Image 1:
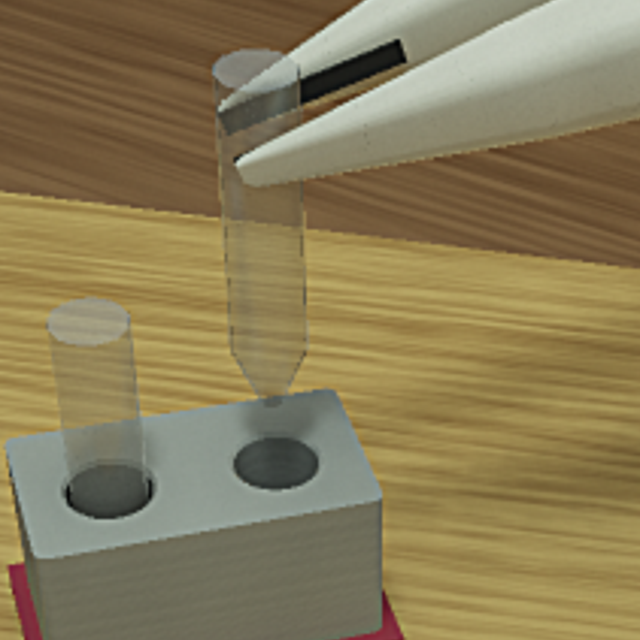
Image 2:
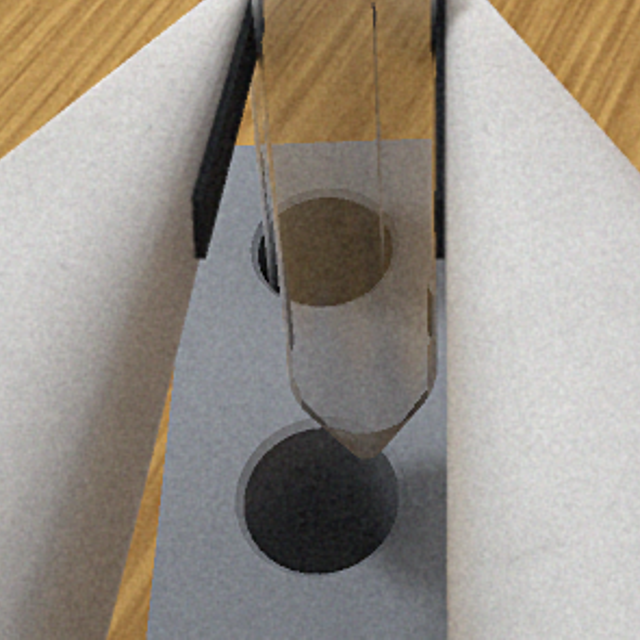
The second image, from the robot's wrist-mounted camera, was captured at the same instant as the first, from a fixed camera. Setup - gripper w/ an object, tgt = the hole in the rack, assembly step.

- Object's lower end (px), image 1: (271, 402)
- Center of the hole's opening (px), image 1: (275, 460)
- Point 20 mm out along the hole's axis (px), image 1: (272, 385)
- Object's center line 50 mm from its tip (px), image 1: (262, 195)
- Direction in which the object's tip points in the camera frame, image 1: [-0.06, 0.69, 0.72]
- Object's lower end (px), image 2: (366, 442)
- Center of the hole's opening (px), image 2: (321, 493)
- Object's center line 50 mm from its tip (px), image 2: (351, 135)
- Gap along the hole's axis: 11.3 mm
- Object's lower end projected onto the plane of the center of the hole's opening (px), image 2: (369, 498)
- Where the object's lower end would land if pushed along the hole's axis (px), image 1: (273, 443)
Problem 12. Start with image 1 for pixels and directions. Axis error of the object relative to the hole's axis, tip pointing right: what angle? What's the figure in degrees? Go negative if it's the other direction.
0.0
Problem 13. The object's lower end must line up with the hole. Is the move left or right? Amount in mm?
Right, 0.4 mm
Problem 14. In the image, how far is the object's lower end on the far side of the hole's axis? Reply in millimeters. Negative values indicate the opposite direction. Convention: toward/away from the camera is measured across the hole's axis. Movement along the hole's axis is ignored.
5.6
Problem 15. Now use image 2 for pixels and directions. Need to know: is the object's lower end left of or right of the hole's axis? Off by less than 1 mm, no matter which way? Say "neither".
Right
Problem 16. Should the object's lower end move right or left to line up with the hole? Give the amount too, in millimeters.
Left, 5.5 mm
